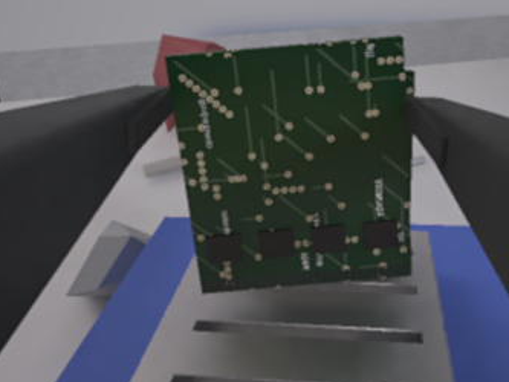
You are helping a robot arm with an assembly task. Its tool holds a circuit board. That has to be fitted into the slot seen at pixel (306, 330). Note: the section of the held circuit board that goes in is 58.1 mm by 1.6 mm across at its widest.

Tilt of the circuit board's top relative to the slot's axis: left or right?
Left
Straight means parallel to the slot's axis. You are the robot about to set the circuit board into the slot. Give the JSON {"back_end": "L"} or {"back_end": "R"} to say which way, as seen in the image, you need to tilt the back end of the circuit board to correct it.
{"back_end": "R"}
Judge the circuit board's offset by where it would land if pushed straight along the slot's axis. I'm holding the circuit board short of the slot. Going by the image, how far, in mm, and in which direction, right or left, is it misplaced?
0.9 mm, right
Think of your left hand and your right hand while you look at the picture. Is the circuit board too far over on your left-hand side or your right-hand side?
It's too far over on the right-hand side.
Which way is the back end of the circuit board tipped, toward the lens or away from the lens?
Away from the lens
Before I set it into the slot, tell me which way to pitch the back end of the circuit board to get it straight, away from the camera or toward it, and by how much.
Toward the camera by 5°
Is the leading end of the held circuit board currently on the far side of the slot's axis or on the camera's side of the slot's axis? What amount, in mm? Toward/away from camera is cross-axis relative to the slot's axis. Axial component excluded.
Far side, 9.9 mm
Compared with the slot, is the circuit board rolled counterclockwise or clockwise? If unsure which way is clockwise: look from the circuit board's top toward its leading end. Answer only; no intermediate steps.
Counterclockwise
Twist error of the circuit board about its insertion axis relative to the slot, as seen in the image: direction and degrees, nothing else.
counterclockwise 8°
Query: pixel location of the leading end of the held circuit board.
(307, 283)
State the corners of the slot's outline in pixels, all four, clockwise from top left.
(197, 319), (421, 331), (422, 342), (193, 330)
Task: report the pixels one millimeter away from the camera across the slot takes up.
2.9
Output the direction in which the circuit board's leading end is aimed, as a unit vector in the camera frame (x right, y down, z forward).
[0.08, 0.96, 0.26]
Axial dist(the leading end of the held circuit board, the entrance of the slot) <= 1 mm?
No
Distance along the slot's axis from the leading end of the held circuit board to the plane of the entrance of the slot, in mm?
6.9 mm
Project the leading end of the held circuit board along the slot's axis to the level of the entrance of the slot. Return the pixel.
(308, 303)
